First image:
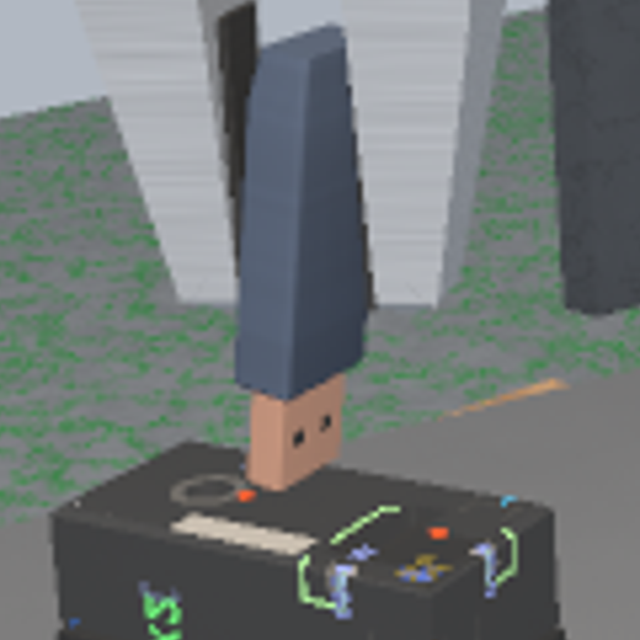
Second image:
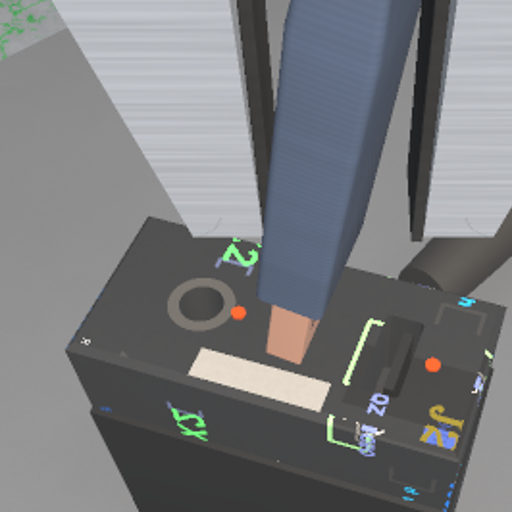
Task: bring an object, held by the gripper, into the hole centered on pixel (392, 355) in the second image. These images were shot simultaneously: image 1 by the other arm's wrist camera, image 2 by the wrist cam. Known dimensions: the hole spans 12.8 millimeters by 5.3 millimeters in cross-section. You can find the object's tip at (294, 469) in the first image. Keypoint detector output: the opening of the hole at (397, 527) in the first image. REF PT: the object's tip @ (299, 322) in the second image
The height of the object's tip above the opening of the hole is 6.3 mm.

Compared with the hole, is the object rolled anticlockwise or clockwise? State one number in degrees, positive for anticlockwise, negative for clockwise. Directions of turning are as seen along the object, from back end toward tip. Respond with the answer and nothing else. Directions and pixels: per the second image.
0
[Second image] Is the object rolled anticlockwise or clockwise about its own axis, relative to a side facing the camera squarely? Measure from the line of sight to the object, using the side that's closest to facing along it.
clockwise
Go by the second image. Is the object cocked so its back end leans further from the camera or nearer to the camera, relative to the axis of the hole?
nearer
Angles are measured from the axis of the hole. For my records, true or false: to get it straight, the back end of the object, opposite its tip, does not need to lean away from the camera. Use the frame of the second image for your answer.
False
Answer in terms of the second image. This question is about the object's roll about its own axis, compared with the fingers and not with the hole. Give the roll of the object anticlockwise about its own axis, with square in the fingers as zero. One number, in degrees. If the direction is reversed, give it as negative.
-19
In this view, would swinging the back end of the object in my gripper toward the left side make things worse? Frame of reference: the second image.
No
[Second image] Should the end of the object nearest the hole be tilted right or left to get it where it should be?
right
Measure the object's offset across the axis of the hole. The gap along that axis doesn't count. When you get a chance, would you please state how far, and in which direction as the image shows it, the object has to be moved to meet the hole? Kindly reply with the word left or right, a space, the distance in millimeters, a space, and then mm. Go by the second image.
right 12.0 mm
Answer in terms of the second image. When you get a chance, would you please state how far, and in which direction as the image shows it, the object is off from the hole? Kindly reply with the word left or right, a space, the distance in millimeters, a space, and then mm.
left 12.0 mm
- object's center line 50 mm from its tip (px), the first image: (319, 49)
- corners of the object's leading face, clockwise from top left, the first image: (246, 481), (308, 445), (340, 457), (278, 494)
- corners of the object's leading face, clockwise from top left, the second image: (298, 280), (331, 293), (299, 366), (265, 353)
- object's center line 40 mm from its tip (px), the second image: (352, 41)
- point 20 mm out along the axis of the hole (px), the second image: (402, 246)
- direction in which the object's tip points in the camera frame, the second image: [-0.16, 0.43, 0.89]
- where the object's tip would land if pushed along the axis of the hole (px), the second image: (301, 352)
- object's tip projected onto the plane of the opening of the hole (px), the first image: (298, 521)
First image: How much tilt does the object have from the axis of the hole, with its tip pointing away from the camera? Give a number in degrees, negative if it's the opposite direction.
+6
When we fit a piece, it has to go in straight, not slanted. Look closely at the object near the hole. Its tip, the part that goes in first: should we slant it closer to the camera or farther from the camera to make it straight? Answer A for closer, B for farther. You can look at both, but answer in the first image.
A
